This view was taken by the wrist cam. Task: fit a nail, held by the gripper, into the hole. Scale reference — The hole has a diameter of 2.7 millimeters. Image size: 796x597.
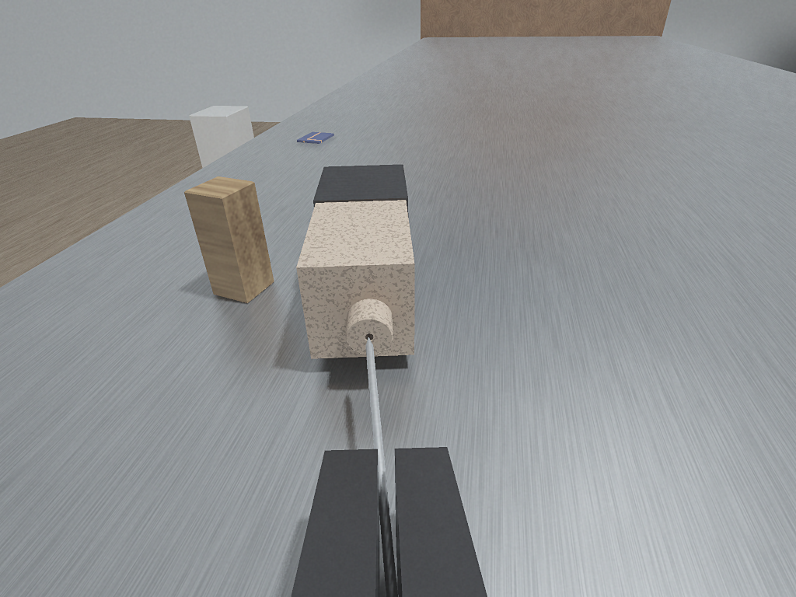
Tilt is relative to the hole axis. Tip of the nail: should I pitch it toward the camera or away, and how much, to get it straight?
Away, 8°
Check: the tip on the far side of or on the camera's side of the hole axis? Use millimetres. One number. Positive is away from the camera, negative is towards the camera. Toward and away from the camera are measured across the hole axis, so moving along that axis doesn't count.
-2
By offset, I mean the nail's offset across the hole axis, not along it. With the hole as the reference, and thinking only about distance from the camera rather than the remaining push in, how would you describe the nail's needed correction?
Further from the camera
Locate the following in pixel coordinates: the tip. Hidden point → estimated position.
(368, 337)
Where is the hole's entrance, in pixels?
(369, 337)
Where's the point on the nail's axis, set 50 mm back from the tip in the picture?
(382, 494)
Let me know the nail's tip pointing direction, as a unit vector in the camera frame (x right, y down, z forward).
[-0.11, -0.66, 0.74]
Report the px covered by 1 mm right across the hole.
3.1
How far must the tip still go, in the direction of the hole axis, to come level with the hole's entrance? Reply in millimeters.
3 mm
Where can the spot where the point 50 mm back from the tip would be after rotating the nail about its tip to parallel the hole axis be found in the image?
(364, 478)
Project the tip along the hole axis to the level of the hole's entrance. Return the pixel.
(368, 332)
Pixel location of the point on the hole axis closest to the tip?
(369, 342)
